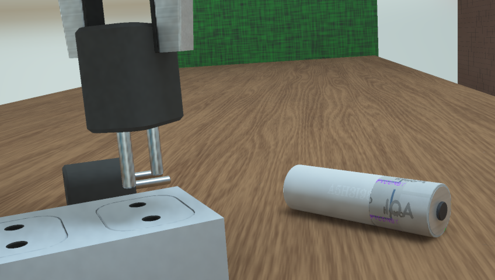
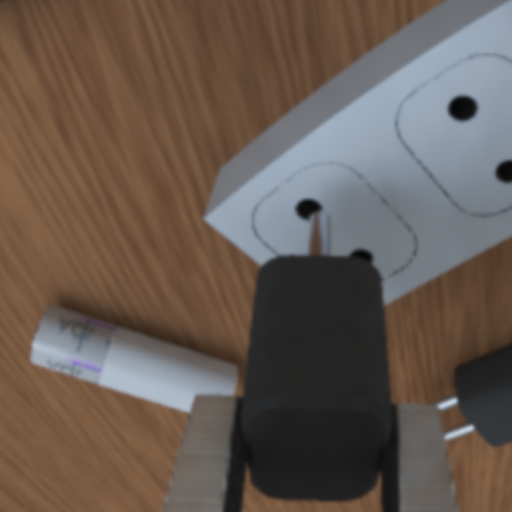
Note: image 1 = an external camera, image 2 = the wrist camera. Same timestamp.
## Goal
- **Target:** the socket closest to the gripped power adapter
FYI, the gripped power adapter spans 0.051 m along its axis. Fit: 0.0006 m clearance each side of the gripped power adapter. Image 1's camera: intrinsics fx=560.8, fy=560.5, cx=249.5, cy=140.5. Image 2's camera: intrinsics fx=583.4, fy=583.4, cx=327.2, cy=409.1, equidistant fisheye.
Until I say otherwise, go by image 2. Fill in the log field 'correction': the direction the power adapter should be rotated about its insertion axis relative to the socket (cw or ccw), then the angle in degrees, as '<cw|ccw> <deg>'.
ccw 43
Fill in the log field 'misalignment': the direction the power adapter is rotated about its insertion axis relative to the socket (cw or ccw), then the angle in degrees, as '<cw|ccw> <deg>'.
cw 43
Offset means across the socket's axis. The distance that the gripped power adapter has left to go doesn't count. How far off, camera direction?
4.0 mm too close to the camera.
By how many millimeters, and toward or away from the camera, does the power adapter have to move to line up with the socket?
4.0 mm away from the camera.
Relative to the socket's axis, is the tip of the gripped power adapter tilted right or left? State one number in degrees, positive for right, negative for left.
-1
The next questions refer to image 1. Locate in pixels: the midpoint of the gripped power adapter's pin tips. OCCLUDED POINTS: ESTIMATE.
(144, 180)
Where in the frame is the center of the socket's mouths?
(144, 211)
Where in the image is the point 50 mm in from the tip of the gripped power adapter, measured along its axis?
(127, 29)
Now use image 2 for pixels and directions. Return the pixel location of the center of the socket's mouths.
(335, 234)
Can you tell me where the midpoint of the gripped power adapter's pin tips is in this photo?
(318, 253)
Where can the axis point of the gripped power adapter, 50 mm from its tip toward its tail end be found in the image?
(315, 455)
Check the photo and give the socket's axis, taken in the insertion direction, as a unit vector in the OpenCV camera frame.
[0.03, -0.81, 0.59]
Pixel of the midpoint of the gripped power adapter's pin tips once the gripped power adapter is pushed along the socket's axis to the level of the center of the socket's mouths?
(320, 220)
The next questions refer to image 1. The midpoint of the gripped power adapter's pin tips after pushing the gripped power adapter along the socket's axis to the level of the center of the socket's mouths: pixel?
(147, 215)
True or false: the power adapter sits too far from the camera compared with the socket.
False
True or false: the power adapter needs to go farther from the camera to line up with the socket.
True
